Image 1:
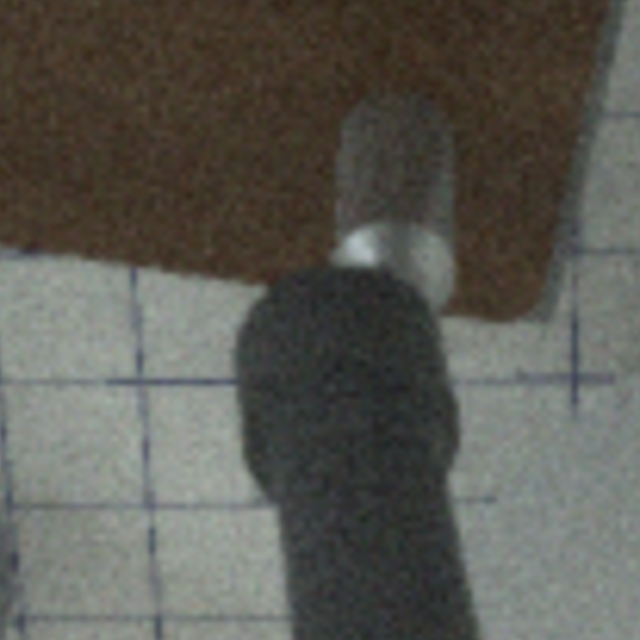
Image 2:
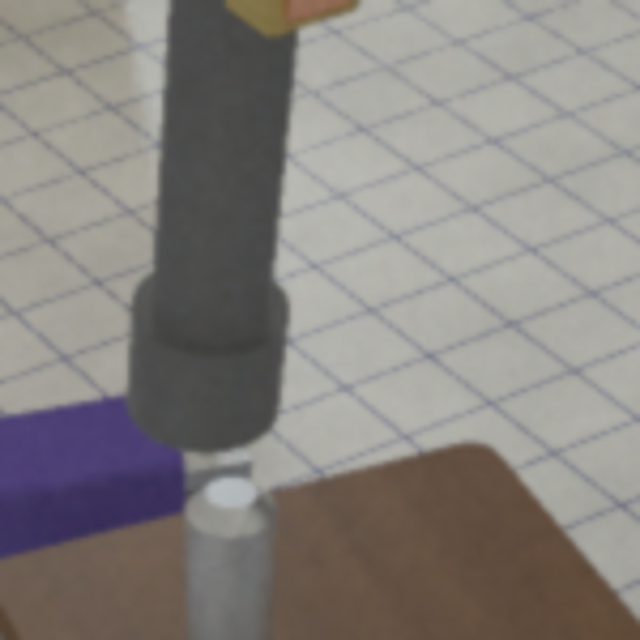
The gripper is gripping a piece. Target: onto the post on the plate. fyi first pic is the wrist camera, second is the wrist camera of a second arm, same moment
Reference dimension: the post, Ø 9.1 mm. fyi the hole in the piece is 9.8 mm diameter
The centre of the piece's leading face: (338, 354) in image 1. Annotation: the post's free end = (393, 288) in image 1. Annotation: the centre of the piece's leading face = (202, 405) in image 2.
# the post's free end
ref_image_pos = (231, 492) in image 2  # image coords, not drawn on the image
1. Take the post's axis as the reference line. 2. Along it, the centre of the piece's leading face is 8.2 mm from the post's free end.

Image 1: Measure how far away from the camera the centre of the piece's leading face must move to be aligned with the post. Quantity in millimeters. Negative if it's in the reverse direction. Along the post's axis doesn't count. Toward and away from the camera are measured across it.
-1.2

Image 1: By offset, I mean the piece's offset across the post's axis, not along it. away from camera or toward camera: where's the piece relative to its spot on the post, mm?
away from camera, 1.2 mm

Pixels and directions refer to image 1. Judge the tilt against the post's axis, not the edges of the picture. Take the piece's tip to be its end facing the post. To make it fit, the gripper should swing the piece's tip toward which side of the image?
Right

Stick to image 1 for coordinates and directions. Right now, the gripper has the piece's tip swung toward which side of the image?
Left

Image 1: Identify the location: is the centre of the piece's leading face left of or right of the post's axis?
left

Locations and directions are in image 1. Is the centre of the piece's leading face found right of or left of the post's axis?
left
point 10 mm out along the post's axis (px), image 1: (391, 354)
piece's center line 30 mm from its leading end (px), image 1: (377, 587)
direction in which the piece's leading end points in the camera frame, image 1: [-0.08, -0.50, 0.86]
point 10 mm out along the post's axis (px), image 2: (233, 404)
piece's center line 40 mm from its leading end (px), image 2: (233, 23)
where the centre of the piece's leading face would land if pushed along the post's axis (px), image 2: (202, 476)
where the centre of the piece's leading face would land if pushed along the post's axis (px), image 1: (341, 300)
